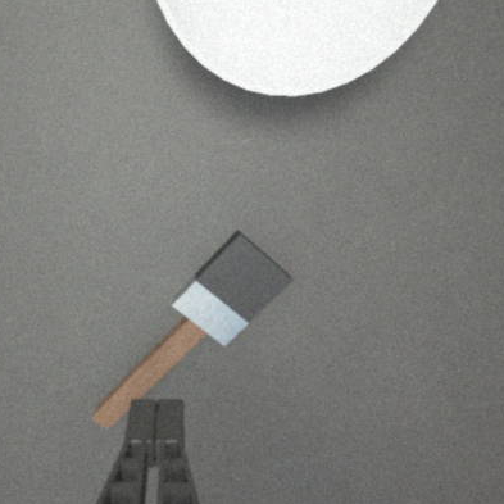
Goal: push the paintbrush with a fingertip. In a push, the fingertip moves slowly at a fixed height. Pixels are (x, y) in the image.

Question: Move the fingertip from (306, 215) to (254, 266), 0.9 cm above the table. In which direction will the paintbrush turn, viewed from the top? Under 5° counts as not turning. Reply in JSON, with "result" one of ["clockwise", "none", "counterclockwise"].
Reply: {"result": "none"}
